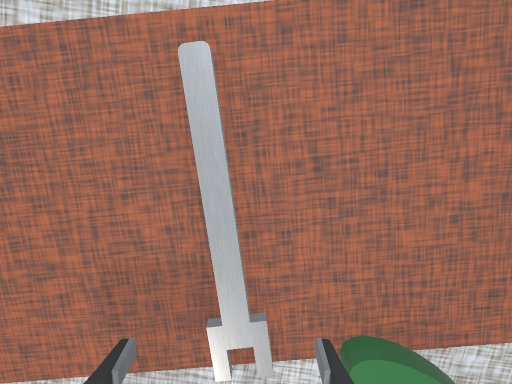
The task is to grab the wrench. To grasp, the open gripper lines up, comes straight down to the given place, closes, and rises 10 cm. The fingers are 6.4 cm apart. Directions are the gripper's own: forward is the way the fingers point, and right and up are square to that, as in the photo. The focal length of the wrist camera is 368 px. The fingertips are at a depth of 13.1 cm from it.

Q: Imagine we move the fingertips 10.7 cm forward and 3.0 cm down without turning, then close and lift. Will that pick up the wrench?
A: No
